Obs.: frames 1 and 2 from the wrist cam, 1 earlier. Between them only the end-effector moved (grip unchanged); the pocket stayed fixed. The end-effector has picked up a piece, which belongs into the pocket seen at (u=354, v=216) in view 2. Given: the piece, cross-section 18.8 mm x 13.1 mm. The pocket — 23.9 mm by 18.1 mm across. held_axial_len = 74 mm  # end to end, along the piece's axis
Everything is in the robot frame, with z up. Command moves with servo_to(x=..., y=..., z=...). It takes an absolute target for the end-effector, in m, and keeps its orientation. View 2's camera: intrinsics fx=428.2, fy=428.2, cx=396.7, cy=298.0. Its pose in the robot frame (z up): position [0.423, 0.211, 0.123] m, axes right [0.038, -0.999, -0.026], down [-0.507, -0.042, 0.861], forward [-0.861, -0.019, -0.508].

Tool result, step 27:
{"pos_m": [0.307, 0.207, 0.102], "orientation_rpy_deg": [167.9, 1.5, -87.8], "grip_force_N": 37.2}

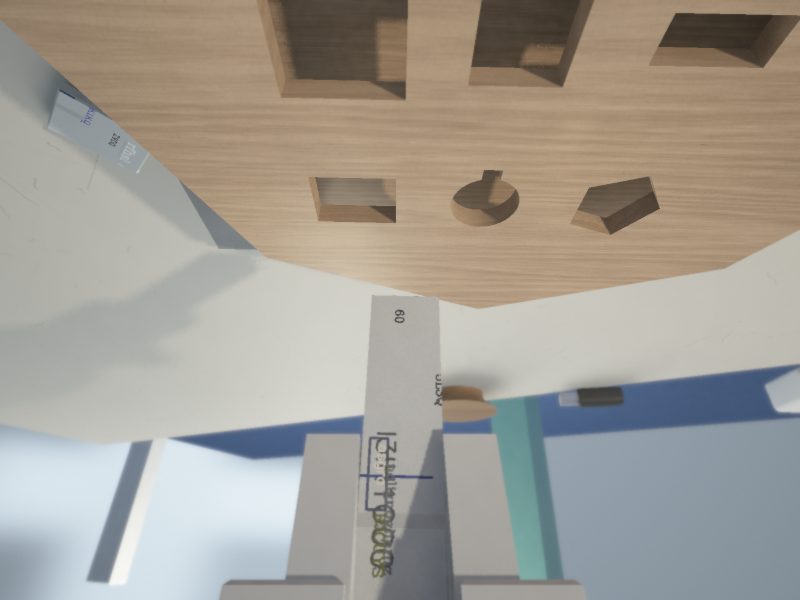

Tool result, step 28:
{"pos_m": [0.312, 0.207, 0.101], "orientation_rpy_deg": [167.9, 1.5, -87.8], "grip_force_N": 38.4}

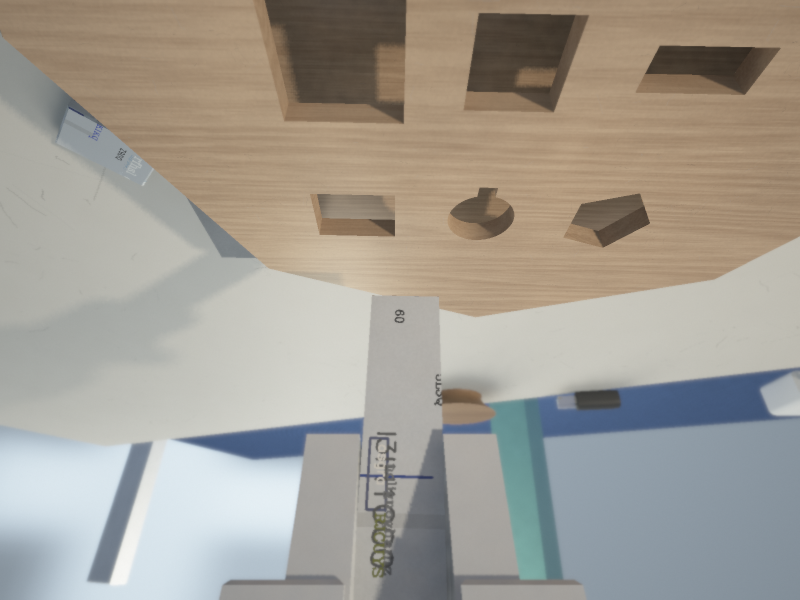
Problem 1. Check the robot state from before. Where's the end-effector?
[0.312, 0.207, 0.101]
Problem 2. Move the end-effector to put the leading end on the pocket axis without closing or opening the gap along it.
servo_to(x=0.323, y=0.223, z=0.101)
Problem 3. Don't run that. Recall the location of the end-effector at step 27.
[0.307, 0.207, 0.102]
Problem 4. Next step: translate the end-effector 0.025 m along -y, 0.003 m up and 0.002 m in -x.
servo_to(x=0.310, y=0.182, z=0.104)
